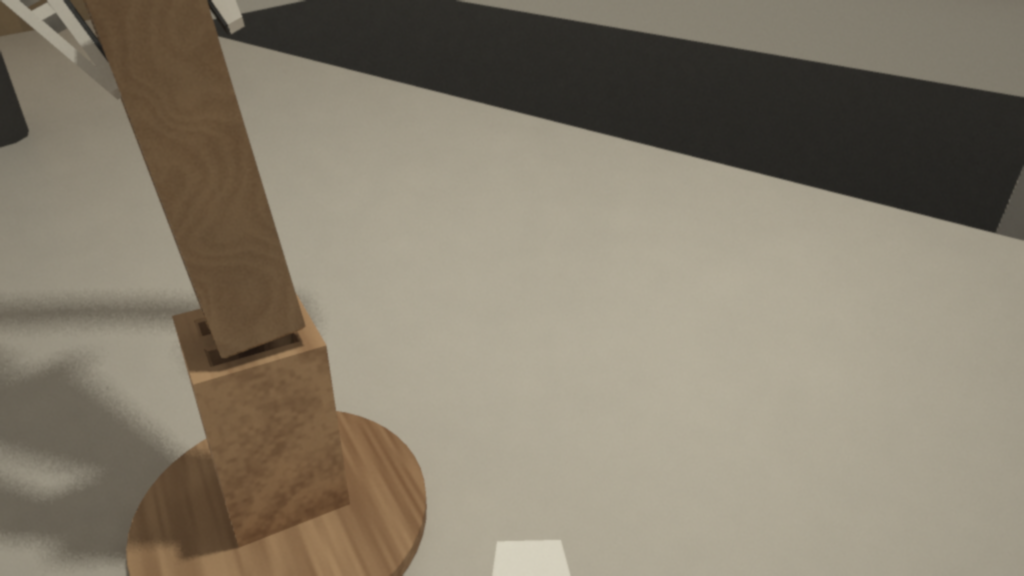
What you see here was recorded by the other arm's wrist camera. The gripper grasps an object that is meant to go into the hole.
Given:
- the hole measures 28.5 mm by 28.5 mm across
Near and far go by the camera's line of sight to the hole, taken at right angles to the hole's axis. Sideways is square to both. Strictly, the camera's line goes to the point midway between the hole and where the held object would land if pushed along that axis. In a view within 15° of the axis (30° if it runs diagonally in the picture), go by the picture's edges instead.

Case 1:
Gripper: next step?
Swing the object's top 6 deg right and 6 deg toward the camera, pivoting on its tip. Shift the object 2.9 mm left and 5.1 mm away from the camera. Then push it straight in.
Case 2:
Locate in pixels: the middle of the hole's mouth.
(247, 330)
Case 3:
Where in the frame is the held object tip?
(255, 327)
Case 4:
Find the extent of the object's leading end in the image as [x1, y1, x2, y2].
[211, 302, 302, 354]
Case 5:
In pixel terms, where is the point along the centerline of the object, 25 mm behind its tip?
(233, 263)
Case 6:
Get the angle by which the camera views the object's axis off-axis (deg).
62
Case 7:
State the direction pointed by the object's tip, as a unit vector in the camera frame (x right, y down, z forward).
[0.12, 0.86, 0.49]
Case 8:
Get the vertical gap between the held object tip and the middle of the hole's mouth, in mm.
3.9
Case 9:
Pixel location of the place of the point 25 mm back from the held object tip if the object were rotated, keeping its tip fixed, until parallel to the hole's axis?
(242, 264)
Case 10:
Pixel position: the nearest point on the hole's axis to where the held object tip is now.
(245, 321)
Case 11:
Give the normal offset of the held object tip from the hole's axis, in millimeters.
5.9
